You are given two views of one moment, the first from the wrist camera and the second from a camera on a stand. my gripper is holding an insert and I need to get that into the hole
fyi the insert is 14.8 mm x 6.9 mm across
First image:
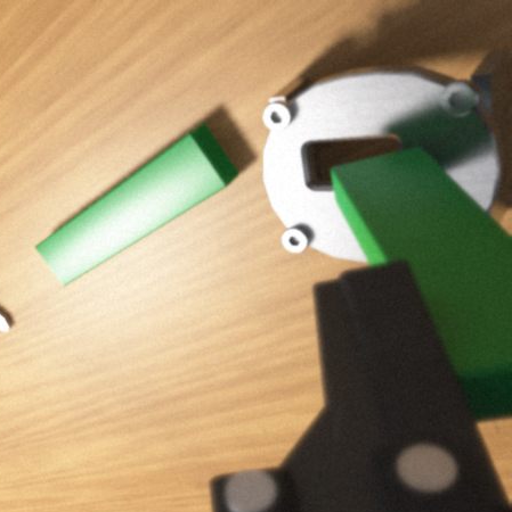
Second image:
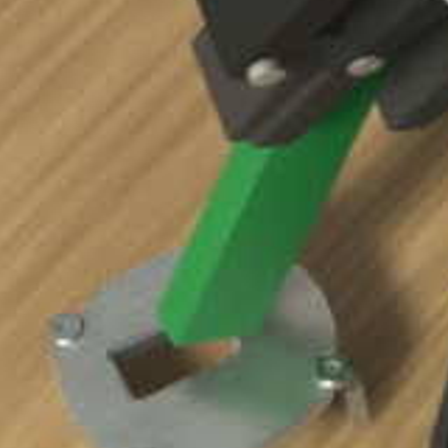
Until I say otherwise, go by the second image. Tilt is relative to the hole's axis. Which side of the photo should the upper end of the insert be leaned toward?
The left.
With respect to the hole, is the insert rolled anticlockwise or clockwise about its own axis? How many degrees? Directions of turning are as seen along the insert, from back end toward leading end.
Anticlockwise, 1 degree
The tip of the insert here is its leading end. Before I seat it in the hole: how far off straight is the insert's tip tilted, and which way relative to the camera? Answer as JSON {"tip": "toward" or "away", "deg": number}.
{"tip": "toward", "deg": 8}
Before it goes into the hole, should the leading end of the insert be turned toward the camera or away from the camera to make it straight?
away
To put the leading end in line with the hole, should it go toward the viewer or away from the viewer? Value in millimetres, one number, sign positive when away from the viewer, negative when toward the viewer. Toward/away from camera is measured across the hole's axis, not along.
-1
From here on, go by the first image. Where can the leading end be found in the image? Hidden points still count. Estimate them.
(376, 174)
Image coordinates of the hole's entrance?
(350, 164)
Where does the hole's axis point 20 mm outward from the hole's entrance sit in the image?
(309, 211)
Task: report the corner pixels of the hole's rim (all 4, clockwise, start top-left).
(303, 144), (397, 138), (400, 185), (308, 188)
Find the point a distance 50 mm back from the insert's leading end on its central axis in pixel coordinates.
(475, 305)
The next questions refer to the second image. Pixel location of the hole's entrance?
(173, 351)
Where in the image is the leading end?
(206, 325)
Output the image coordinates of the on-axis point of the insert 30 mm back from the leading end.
(274, 184)
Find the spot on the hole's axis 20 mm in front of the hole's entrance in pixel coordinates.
(152, 281)
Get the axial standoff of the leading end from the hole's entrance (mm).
4 mm
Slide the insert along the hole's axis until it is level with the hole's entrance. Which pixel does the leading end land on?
(209, 337)
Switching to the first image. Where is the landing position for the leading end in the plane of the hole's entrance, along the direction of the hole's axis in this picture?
(382, 166)
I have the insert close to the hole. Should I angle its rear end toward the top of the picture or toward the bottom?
Bottom
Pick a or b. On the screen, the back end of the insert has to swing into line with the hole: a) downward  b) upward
a
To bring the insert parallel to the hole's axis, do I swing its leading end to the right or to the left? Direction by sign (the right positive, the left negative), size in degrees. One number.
27
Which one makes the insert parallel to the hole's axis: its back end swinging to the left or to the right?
Left
